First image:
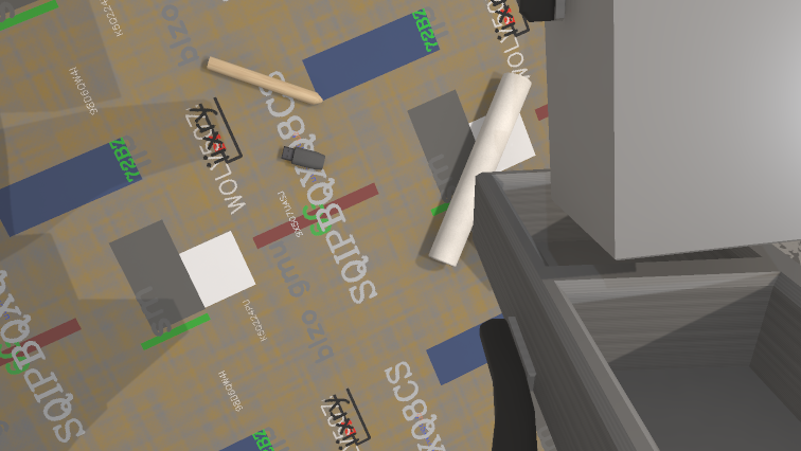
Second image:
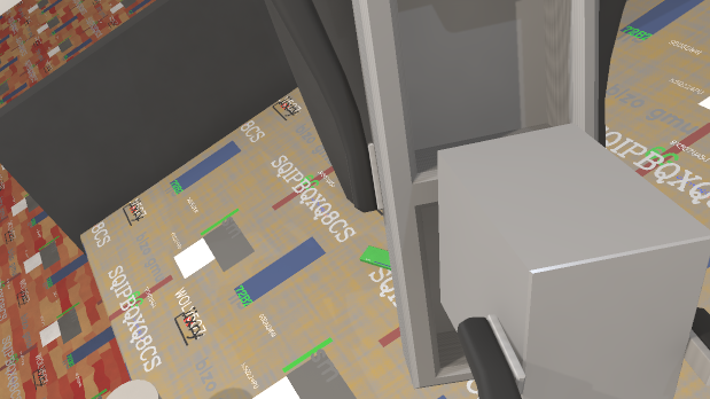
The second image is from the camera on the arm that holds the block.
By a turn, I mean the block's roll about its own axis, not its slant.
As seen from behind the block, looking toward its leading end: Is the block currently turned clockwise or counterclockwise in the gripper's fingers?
counterclockwise
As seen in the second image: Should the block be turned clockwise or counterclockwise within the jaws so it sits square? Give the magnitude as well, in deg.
clockwise, 6°
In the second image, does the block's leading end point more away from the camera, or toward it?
away
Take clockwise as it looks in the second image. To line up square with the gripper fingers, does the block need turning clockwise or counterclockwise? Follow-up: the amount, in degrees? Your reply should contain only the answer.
clockwise, 6°
